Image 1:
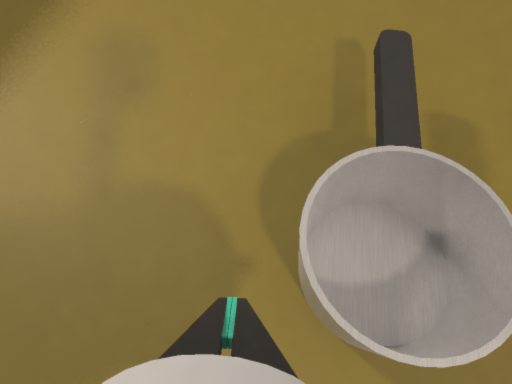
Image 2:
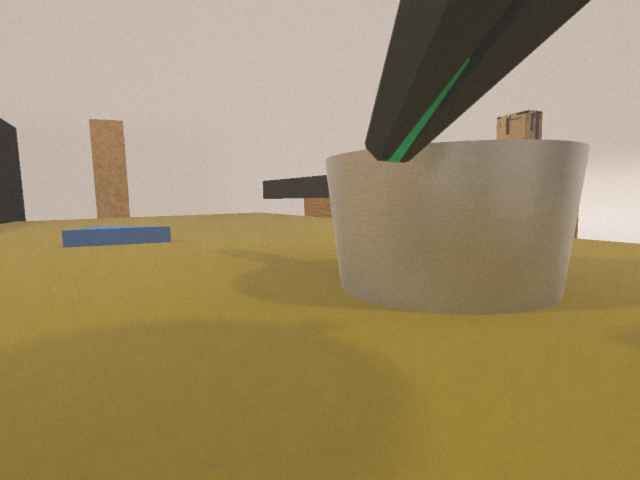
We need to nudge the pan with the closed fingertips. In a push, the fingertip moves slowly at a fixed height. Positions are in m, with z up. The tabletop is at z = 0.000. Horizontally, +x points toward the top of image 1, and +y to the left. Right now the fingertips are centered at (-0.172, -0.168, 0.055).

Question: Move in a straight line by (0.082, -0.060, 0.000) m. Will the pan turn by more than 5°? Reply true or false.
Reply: true
